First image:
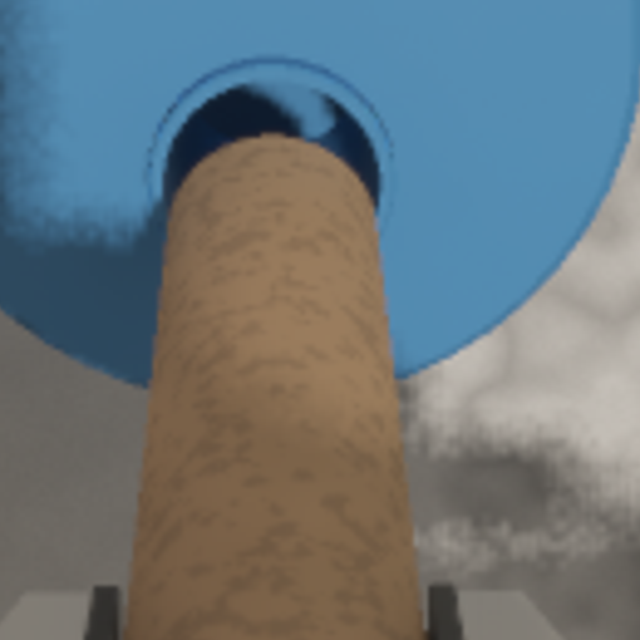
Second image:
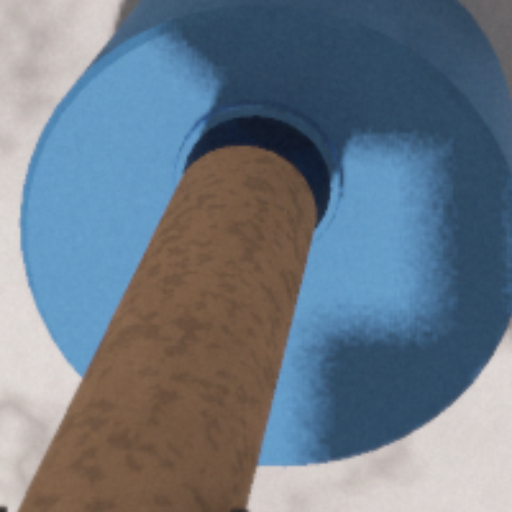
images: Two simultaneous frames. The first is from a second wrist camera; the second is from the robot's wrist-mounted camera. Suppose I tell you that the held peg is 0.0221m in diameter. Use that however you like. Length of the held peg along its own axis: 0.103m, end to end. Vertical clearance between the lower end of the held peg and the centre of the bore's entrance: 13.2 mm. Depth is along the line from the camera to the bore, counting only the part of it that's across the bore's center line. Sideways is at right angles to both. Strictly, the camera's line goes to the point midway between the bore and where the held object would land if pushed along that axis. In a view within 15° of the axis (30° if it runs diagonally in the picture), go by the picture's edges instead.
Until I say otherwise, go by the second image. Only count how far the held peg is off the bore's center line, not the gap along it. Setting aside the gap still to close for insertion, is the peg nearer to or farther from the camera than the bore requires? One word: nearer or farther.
nearer
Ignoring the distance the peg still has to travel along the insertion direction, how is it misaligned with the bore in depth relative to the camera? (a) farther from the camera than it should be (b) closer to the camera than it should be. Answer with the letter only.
b
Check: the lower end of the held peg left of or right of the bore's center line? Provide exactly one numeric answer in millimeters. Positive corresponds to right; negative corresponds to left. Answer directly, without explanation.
-0.4
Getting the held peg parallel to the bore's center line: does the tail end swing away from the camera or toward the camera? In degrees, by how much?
0°
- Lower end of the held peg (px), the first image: (272, 235)
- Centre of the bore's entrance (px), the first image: (271, 185)
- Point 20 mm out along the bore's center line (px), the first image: (271, 251)
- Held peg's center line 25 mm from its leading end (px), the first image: (273, 330)
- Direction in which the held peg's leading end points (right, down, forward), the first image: [-0.02, -0.42, 0.91]
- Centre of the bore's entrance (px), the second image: (256, 185)
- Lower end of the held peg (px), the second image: (244, 213)
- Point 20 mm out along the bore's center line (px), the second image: (238, 236)
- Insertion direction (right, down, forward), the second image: [0.02, -0.34, 0.94]
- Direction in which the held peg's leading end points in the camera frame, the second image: [0.02, -0.34, 0.94]
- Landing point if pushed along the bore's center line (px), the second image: (256, 180)
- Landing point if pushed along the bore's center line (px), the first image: (272, 192)
